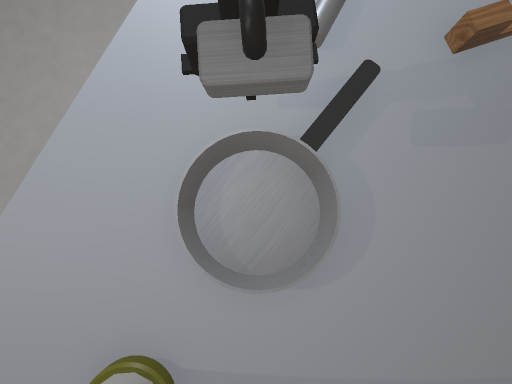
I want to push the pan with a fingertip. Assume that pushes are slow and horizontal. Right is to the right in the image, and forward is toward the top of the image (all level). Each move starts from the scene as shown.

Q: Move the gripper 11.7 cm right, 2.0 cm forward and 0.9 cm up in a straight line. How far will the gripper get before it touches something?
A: All the way

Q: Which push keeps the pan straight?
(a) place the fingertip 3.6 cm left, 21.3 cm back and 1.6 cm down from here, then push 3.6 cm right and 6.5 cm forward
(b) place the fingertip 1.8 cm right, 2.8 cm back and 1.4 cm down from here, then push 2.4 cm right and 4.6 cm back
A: (a)

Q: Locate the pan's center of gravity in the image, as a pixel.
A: (262, 203)

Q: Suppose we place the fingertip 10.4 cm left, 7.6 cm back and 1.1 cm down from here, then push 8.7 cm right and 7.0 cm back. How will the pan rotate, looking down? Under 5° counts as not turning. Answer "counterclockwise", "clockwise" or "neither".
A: counterclockwise

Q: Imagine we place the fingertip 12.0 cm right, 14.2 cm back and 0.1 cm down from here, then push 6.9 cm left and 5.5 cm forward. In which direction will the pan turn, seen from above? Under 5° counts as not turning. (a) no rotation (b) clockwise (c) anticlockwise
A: c

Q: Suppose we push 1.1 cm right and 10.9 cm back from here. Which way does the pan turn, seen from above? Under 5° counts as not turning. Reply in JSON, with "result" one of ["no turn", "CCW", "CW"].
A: {"result": "no turn"}

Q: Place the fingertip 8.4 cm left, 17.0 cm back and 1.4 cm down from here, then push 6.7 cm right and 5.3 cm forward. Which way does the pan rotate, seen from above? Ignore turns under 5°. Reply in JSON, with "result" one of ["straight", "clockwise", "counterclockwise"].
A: {"result": "clockwise"}

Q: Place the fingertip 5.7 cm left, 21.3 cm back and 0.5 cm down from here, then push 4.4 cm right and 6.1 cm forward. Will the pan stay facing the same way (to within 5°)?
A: Yes

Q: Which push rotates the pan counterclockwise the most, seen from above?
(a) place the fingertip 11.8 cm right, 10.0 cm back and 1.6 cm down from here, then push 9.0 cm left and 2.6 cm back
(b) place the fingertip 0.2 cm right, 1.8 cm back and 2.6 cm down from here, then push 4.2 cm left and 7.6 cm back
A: (b)
